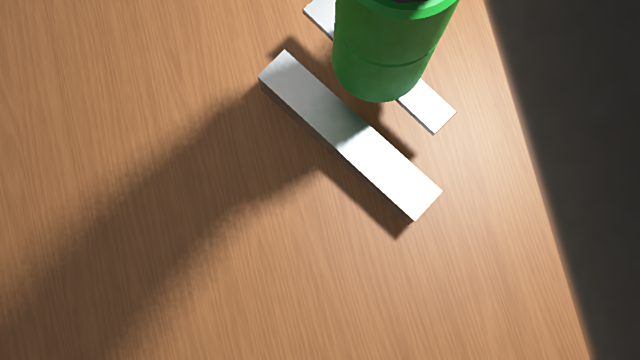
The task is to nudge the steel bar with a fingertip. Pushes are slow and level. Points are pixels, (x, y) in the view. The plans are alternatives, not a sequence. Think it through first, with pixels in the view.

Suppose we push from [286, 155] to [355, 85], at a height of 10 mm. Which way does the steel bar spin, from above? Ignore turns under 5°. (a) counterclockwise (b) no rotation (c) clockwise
Center of mass: [346, 137]
Looking along the push, its line passes 24 mm left of the center of mass.
Pushing on the left turns it clockwise.
Answer: c

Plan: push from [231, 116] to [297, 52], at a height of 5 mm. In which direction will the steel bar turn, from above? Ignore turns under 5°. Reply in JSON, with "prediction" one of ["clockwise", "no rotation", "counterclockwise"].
Center of mass: [346, 137]
Looking along the push, its line passes 78 mm left of the center of mass.
Pushing on the left turns it clockwise.
Answer: {"prediction": "clockwise"}

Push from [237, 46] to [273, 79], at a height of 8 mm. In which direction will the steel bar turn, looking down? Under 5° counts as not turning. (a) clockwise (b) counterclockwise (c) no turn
Center of mass: [346, 137]
Looking along the push, its line passes 3 mm right of the center of mass.
That leaves almost no lever to turn it.
Answer: c

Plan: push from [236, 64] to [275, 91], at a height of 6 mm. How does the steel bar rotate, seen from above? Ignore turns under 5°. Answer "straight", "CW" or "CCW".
Center of mass: [346, 137]
The line of the push goes through the center of mass.
That leaves almost no lever to turn it.
Answer: straight

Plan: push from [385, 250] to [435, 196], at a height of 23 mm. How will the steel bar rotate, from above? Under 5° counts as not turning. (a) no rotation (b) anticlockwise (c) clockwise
Center of mass: [346, 137]
Looking along the push, its line passes 78 mm right of the center of mass.
Pushing on the right turns it counterclockwise.
Answer: b
